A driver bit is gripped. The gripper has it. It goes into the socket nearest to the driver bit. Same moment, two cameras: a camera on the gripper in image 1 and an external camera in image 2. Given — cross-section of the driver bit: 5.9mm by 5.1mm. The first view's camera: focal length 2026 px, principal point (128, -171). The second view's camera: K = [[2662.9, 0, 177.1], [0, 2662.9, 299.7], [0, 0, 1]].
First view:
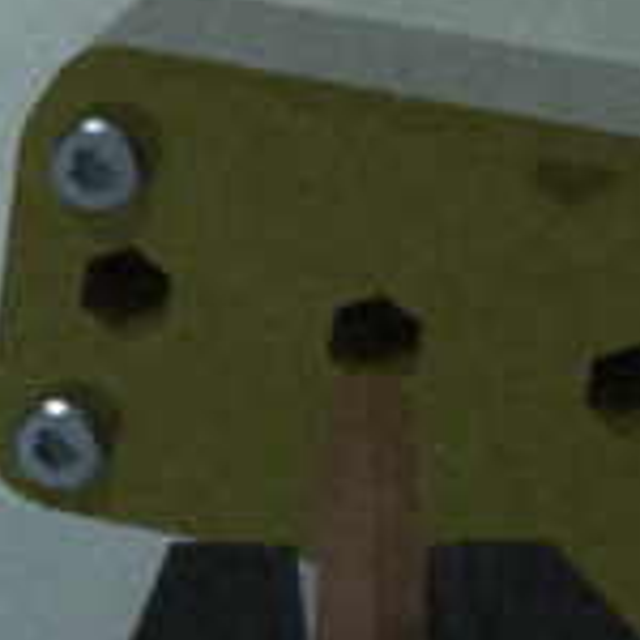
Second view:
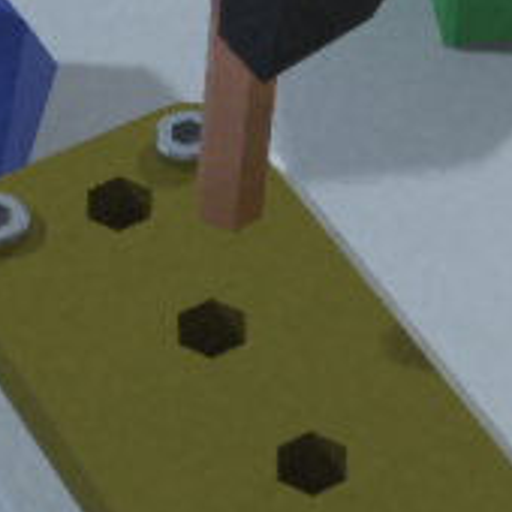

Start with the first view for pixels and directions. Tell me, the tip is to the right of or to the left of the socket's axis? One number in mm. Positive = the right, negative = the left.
0.0
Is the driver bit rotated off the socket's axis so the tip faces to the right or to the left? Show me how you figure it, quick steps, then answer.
Tip at (368, 413)
20 mm back along its center line: (370, 582)
If it were straight, that would be at (349, 601)
The difference has a component of 19.1 px to the right
At about 20.96 px/mm, that's 19.1 / 20.96 = 0.9 mm
Its back end leans asin(0.9 / 20) = 3° that way, so its tip points to the left
Answer: Left
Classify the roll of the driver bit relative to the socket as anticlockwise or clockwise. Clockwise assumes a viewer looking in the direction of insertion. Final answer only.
Anticlockwise
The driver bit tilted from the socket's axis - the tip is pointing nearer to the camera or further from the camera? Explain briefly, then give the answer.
If it were straight, the driver bit would be seen about 26° from end-on
It's seen about 23° from end-on
Its back end leans 26 - 23 = 3° nearer to the camera, so its tip points further from the camera
Answer: Further
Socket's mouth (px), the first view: (375, 341)
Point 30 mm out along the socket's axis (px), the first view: (350, 588)
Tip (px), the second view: (228, 209)
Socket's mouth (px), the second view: (211, 328)
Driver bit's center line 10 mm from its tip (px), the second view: (236, 127)
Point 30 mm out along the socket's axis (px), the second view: (205, 86)
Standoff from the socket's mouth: 14.4 mm
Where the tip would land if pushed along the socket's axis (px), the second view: (230, 318)
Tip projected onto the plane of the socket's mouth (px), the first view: (378, 313)
